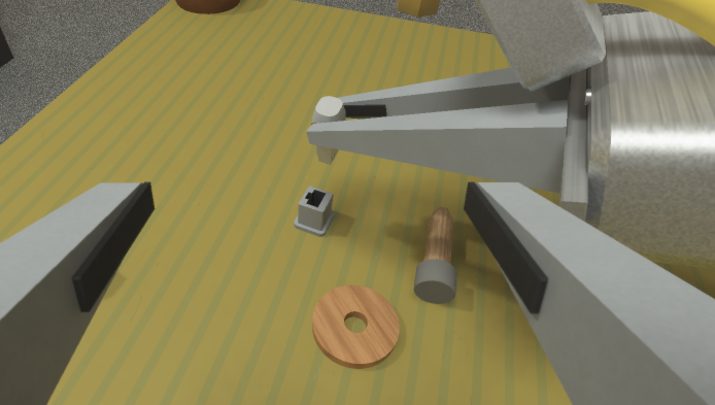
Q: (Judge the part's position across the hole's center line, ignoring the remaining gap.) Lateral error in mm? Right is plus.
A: 5 mm

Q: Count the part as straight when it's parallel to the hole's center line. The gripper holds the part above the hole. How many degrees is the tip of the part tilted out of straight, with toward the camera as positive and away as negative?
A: -9°

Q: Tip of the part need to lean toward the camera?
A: Yes

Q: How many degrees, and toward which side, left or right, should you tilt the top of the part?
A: 4 degrees, right
